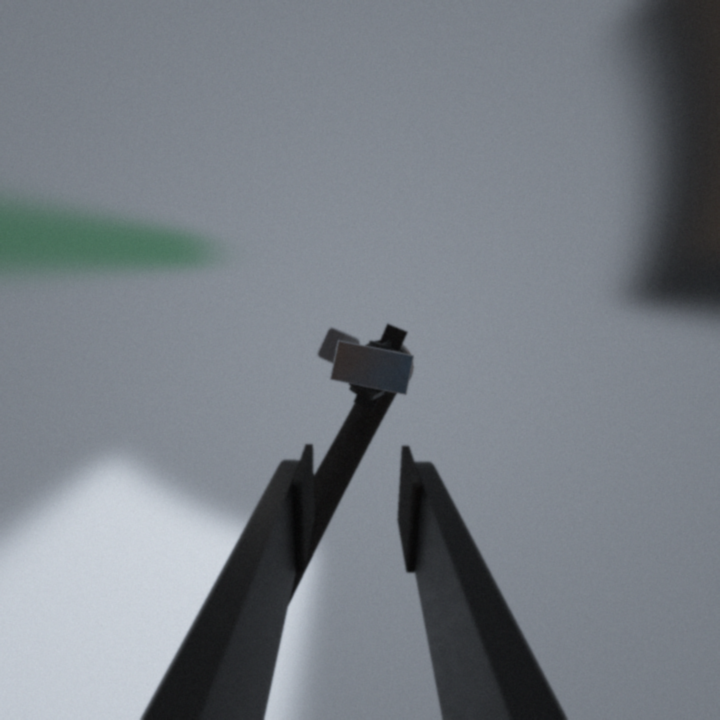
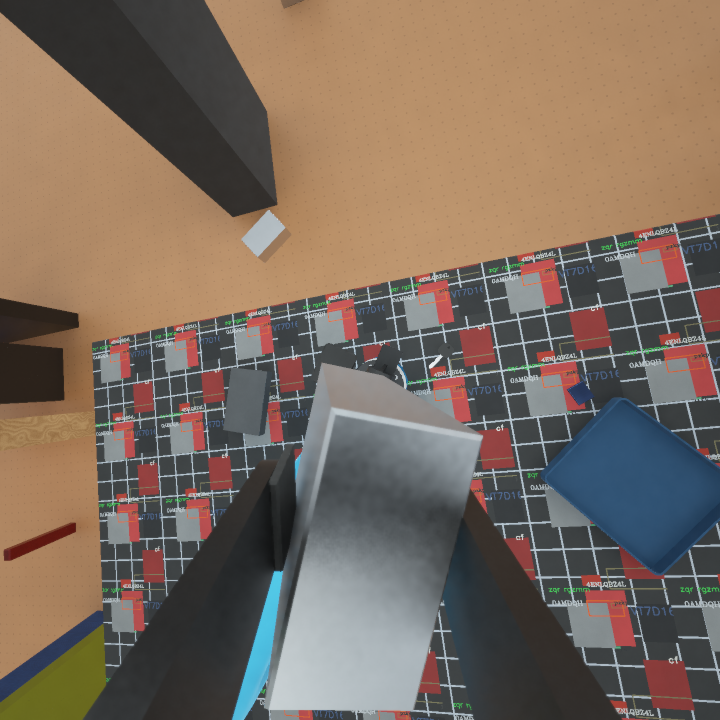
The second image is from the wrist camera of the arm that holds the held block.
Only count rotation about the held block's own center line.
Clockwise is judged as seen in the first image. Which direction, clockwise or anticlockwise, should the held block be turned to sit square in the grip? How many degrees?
clockwise, 12°
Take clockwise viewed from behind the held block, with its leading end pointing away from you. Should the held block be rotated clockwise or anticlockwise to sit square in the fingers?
anticlockwise
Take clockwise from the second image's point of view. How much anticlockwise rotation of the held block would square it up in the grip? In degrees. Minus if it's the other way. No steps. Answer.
12
